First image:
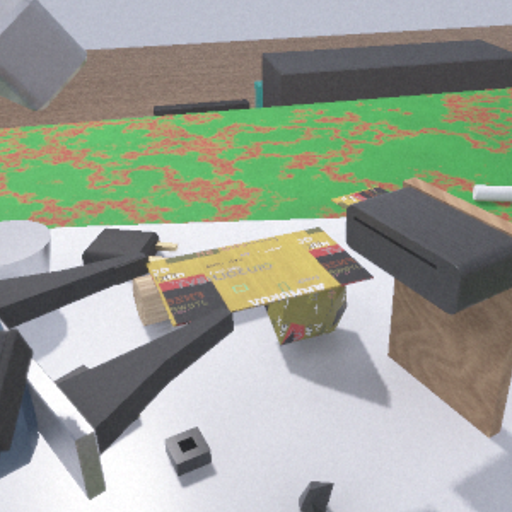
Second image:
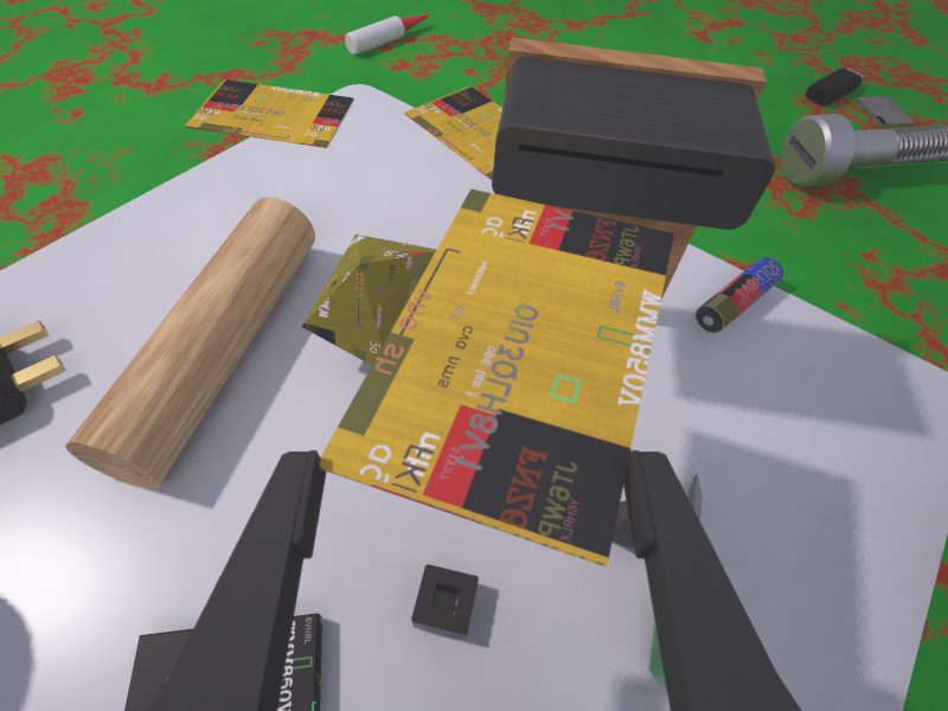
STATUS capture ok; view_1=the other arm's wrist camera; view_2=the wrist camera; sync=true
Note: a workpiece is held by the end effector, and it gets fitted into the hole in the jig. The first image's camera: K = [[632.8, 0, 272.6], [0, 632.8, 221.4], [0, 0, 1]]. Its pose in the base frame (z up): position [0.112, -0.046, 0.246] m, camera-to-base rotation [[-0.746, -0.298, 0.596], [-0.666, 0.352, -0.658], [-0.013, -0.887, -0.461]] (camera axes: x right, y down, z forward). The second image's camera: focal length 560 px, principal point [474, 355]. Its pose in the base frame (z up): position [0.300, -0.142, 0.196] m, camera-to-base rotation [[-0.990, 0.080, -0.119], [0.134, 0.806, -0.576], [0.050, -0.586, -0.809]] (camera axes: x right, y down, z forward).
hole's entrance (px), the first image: [392, 241]
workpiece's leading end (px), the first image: [344, 250]
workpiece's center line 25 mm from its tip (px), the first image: [294, 261]
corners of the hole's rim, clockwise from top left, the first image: [354, 216], [435, 265], [435, 269], [354, 220]
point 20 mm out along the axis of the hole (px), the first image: [357, 253]
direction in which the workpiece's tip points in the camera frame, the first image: [0.93, -0.19, 0.31]
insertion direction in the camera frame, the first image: [0.85, -0.25, 0.47]
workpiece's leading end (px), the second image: [568, 211]
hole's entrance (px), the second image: [619, 160]
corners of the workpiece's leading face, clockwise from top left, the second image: [476, 189], [668, 231], [667, 234], [476, 192]
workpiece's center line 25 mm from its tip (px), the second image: [544, 276]
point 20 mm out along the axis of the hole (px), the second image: [619, 207]
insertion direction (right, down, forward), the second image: [0.15, -0.80, 0.59]
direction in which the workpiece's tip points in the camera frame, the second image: [0.33, -0.76, 0.56]
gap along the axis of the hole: 17.5 mm
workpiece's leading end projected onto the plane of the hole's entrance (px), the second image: [571, 170]
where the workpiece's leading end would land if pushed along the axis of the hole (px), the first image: [374, 240]
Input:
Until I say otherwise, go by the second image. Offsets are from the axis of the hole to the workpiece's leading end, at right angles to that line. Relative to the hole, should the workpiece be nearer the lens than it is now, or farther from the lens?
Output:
Nearer
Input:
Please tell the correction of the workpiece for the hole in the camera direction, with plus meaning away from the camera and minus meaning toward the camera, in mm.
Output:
-2.7 mm
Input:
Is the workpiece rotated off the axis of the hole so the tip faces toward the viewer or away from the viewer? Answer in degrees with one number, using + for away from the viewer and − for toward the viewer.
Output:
+2
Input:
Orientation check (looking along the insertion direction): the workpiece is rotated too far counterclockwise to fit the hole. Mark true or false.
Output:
True
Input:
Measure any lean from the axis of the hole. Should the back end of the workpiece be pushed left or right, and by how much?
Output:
Right, 11°
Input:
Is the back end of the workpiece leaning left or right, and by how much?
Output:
Left, 11°
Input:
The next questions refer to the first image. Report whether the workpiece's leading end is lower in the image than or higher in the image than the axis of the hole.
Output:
higher
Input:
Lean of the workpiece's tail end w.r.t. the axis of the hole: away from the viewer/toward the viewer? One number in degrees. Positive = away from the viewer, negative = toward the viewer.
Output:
+9
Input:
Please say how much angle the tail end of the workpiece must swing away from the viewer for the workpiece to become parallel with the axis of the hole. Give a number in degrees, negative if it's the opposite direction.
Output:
-9
